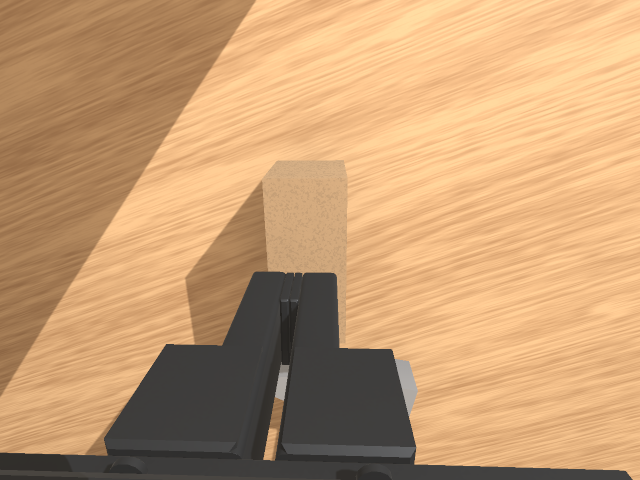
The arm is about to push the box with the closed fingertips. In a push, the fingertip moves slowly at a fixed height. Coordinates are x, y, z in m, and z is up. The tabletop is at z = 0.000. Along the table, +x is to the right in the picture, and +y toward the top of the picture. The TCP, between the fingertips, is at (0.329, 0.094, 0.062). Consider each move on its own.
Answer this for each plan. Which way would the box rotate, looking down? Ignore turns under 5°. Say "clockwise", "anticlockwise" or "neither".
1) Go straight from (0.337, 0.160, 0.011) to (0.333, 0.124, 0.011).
neither
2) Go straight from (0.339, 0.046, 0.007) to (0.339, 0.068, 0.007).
neither
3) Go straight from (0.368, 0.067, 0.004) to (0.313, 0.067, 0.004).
clockwise
